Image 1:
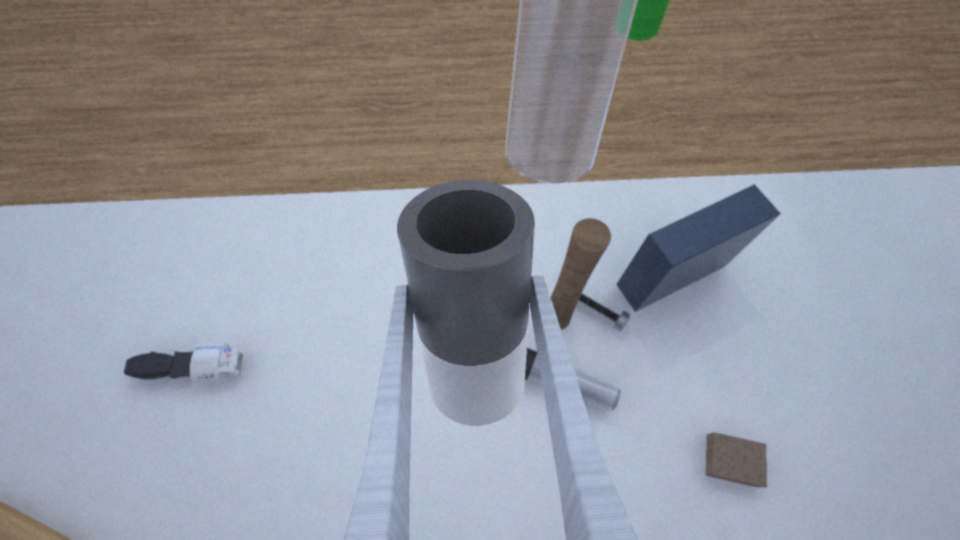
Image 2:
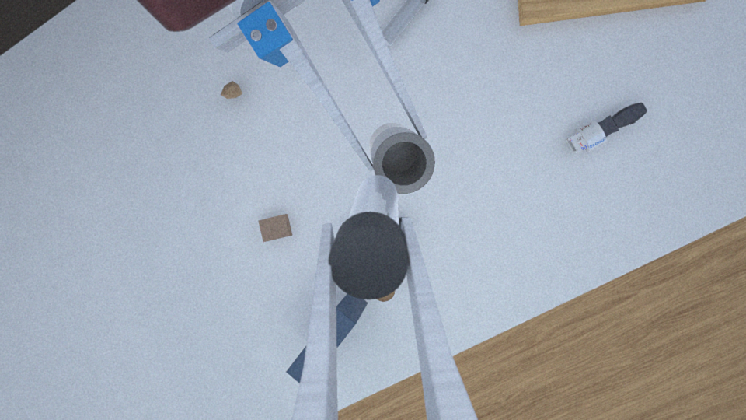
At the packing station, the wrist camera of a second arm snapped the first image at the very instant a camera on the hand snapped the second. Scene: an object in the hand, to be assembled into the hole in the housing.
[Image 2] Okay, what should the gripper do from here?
Tilt the object's back end 5 deg right, pivoting on its leading end. Shift the object 13.5 mm right and 11.7 mm up in the image. Then guide it straight in.
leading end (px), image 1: (548, 158)
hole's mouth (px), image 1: (465, 219)
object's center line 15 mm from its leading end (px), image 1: (561, 88)
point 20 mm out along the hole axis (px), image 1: (459, 137)
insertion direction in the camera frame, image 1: [0.04, 0.69, 0.73]
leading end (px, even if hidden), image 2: (377, 194)
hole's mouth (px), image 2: (404, 163)
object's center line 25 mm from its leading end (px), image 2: (375, 210)
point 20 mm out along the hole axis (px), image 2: (409, 171)
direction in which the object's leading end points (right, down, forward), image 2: [0.05, -0.30, 0.95]
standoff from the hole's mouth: 12.1 mm
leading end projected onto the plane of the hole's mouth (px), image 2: (376, 187)
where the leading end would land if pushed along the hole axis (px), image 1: (544, 205)
